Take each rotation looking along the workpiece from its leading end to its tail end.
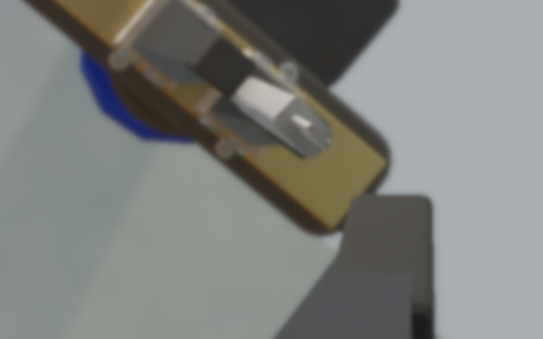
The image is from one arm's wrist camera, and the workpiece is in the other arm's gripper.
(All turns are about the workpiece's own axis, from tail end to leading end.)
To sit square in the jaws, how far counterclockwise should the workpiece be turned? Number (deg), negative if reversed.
5.3
